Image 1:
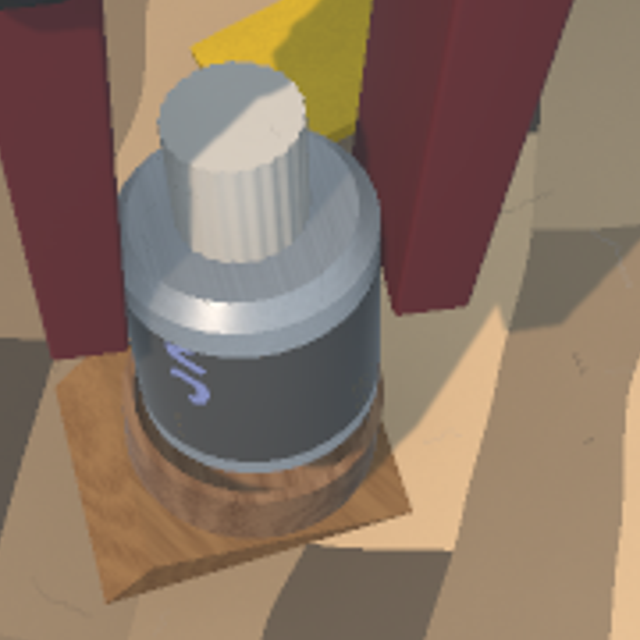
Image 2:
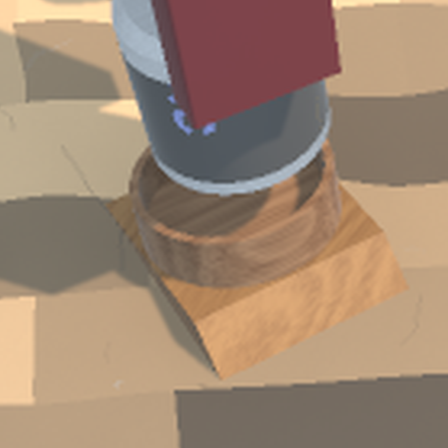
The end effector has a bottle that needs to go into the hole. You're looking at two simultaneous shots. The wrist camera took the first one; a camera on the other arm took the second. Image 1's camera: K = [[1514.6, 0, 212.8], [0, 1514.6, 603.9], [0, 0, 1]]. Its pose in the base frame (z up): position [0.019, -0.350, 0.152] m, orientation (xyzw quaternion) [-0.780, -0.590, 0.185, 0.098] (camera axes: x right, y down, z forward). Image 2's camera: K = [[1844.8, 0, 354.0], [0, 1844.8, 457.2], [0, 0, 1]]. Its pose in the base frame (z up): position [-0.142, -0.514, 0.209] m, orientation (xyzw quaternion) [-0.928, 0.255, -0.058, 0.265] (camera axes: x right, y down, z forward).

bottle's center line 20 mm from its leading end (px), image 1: (247, 266)
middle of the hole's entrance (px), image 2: (231, 172)
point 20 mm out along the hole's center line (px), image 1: (259, 281)
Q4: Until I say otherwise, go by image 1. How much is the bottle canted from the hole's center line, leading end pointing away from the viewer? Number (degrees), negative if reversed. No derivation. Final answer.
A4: -2
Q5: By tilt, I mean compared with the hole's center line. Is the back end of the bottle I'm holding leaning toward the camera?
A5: No.
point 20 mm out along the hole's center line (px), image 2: (206, 62)
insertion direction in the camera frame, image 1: [-0.01, 0.42, 0.91]
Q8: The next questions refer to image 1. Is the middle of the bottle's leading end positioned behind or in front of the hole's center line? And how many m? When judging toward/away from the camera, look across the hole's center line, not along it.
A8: 0.0028 m in front
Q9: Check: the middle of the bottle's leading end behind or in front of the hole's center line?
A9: in front
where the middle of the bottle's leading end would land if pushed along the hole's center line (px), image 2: (248, 165)
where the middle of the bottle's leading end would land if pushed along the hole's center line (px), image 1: (258, 408)
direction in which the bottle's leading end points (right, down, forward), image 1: [0.09, 0.45, 0.89]
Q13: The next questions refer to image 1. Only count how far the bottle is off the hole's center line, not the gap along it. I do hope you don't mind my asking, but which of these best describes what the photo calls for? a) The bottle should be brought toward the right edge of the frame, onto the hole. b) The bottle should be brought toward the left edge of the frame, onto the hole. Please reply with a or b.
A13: b
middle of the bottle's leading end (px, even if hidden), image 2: (242, 136)
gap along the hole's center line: 0.0055 m
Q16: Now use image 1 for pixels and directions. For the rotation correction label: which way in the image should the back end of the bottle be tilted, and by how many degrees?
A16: Right, 6°
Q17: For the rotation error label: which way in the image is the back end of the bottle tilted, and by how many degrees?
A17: Left, 6°
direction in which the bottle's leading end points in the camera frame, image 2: [0.13, 0.56, 0.82]
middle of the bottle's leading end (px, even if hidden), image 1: (260, 382)
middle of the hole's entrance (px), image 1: (253, 387)
